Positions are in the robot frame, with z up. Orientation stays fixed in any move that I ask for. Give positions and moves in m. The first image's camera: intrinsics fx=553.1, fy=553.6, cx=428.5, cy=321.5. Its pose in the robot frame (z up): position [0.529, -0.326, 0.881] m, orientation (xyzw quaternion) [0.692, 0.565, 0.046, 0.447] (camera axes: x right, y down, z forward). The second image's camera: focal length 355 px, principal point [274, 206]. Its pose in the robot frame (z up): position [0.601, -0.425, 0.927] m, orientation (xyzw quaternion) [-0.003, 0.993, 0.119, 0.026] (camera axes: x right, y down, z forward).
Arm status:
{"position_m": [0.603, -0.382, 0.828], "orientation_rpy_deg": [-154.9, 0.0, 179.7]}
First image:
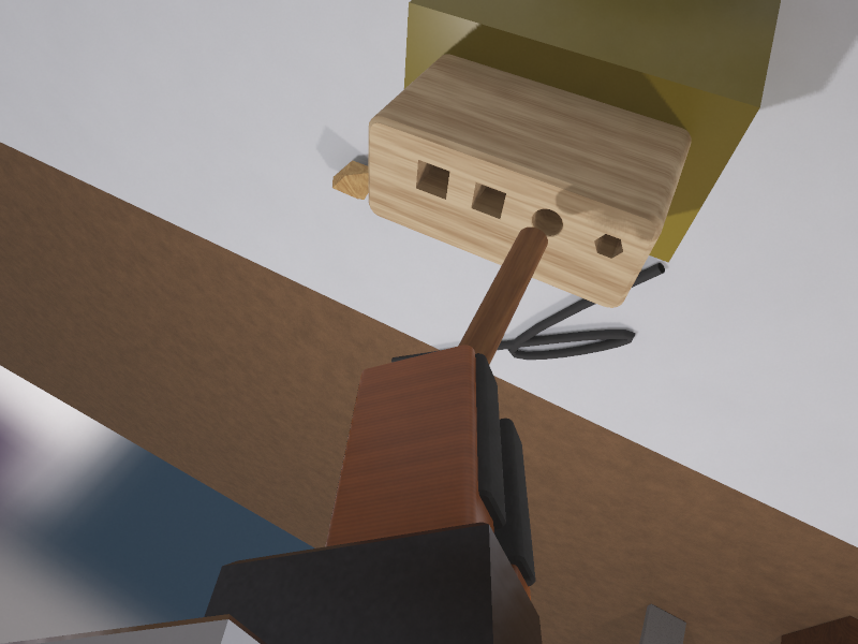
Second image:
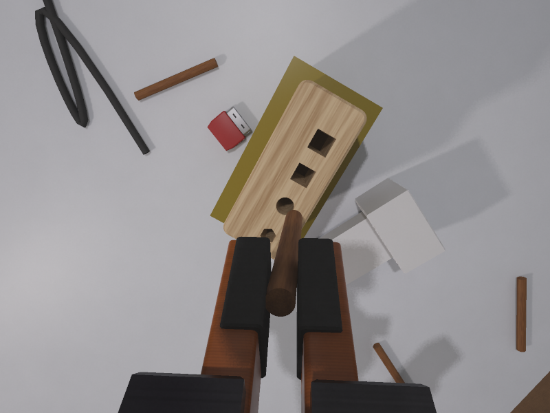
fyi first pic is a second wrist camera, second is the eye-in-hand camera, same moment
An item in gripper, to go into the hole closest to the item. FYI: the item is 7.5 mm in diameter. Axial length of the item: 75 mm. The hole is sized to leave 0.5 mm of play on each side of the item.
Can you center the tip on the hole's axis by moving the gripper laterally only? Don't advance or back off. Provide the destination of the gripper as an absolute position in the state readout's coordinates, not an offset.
[0.607, -0.384, 0.828]

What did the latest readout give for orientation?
[-154.9, 0.0, 179.7]

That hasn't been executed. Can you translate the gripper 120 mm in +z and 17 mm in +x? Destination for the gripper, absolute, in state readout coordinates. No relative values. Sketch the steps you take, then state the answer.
Now at [0.603, -0.382, 0.828]
Move by [0.017, 0.000, 0.120]
x: 0.603 + 0.017 = 0.620
y: -0.382 + 0.000 = -0.382
z: 0.828 + 0.120 = 0.948
=> [0.620, -0.382, 0.948]
